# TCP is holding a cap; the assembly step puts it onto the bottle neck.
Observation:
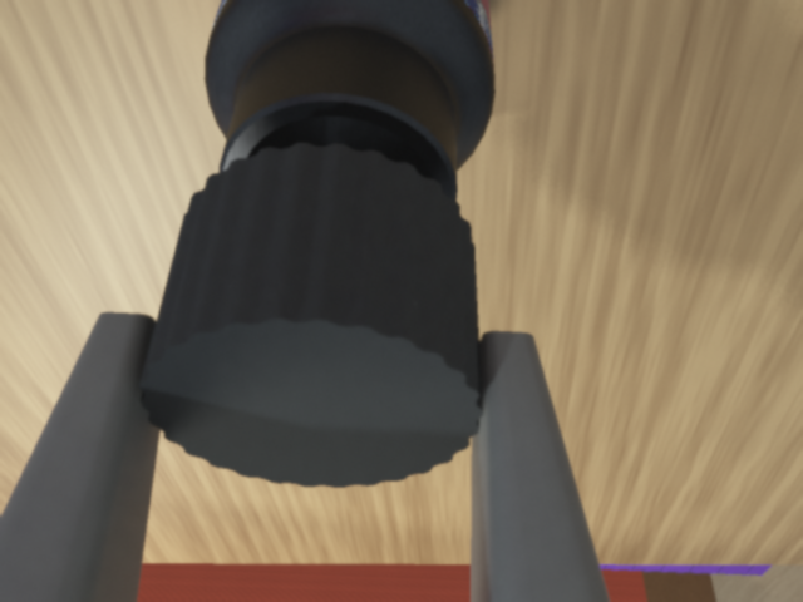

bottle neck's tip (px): (338, 197)
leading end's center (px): (329, 253)
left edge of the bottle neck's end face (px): (222, 181)
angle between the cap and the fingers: 14°
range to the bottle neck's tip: 12.0 cm
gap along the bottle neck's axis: 11.9 mm
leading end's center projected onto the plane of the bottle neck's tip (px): (336, 196)
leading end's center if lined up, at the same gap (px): (331, 253)
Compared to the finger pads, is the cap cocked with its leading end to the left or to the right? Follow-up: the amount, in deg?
0°
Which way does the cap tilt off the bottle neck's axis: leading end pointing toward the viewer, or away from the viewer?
toward
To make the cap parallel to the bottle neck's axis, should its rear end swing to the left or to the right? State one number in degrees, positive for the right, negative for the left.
-1
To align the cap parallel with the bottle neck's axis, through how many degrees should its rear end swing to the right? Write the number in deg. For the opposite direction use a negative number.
-1
